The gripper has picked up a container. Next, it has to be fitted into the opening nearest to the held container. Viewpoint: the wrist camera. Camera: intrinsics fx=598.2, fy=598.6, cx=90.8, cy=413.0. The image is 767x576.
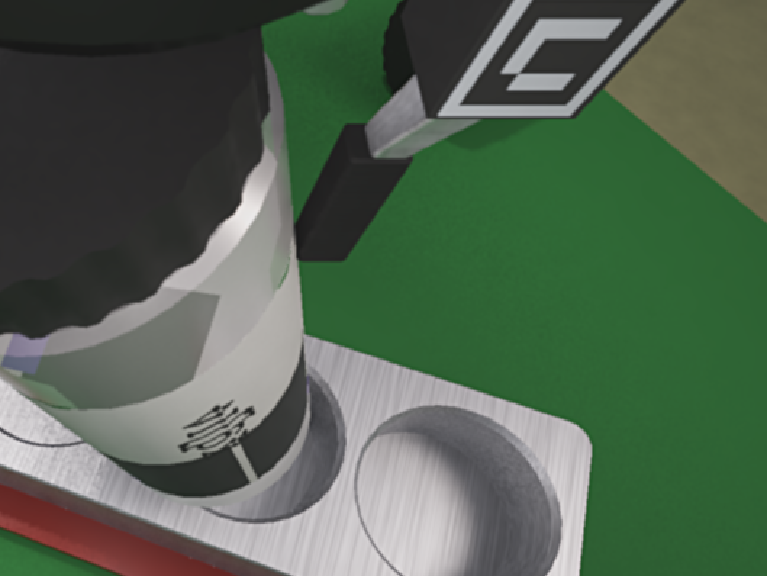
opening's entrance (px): (247, 426)
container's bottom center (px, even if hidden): (207, 412)
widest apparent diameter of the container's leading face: 183 px
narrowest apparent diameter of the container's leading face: 168 px
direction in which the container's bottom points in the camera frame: [0.35, 0.31, 0.88]
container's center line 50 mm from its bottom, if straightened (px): (245, 341)
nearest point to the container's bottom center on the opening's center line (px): (259, 410)
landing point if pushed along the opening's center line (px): (199, 428)
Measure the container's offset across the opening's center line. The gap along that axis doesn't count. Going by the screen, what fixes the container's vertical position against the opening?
Bring it higher
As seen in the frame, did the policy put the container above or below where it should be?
Below
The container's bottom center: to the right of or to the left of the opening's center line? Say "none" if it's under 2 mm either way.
left
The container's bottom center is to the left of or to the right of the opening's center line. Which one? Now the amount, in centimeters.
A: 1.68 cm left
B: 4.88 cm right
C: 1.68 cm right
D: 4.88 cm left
A
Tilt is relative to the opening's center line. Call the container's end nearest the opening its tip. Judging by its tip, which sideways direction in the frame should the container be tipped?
Left
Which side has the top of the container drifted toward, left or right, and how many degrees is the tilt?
Left, 21°
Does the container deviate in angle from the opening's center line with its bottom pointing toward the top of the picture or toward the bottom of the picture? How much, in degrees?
up, 1°
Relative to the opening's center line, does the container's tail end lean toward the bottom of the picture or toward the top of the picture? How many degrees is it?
down, 1°
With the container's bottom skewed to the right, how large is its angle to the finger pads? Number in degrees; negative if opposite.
21
